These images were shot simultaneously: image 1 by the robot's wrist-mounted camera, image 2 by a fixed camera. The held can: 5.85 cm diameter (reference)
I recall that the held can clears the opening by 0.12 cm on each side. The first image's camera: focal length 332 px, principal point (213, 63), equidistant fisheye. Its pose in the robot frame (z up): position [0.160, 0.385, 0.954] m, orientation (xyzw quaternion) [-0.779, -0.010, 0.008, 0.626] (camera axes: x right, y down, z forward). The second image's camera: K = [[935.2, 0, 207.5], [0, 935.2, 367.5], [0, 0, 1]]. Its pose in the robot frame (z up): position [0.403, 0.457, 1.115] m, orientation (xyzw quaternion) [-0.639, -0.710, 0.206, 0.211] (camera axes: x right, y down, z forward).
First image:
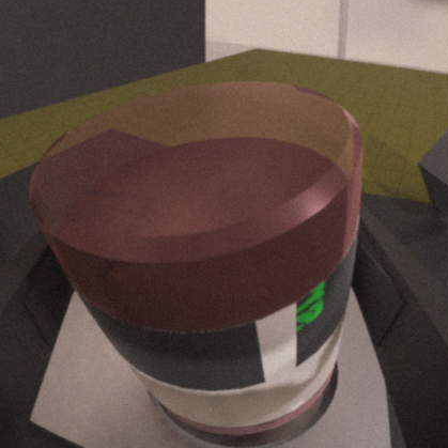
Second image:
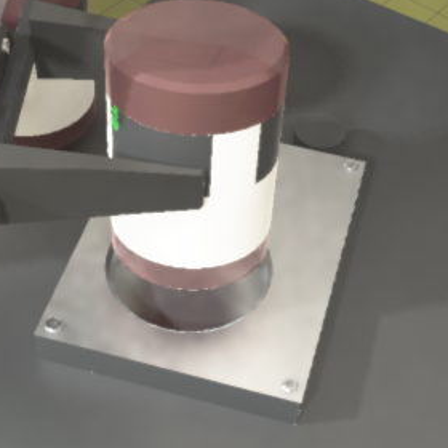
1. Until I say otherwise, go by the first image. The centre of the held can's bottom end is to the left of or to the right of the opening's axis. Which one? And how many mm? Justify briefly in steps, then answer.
Bottom at (240, 354), opening at (243, 368)
Gap along the axis ≈ 11.8 mm
Pushed straight in, it lands at (238, 368)
Its miss has a component of 4.8 px to the left
Scale that way ≈ 2.99 px/mm
Offset = 4.8 / 2.99 = 1.6 mm
=> 1.6 mm left
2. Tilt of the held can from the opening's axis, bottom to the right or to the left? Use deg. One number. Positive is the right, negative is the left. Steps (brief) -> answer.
Bottom at (240, 354)
50 mm back along its center line: (215, 255)
If it were straight, that would be at (251, 252)
The difference has a component of 35.3 px to the left
At about 4.59 px/mm, that's 35.3 / 4.59 = 7.7 mm
Its back end leans asin(7.7 / 50) = 9° that way, so its bottom points to the right
=> 9
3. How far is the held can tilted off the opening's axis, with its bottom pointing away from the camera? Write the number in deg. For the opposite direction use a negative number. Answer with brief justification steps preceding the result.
Bottom at (240, 354)
50 mm back along its center line: (215, 255)
If it were straight, that would be at (251, 252)
The difference has a component of 4.6 px nearer to the camera
At about 3.12 px/mm, that's 4.6 / 3.12 = 1.5 mm
Its back end leans asin(1.5 / 50) = 2° that way, so its bottom points further from the camera
=> 2
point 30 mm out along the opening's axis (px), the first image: (249, 326)
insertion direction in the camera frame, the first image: [0.00, 0.98, 0.22]
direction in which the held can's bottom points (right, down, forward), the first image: [0.16, 0.96, 0.22]
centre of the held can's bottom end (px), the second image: (190, 241)
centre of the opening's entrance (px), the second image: (189, 265)
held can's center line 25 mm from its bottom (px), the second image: (192, 186)
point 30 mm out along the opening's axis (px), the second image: (190, 211)
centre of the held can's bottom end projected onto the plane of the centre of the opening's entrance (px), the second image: (189, 262)
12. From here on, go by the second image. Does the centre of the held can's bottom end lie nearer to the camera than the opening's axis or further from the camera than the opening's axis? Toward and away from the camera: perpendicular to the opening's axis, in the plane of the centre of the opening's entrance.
further
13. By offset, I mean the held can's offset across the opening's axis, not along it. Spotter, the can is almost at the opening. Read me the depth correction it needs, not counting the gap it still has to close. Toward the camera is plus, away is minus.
+1.6 mm
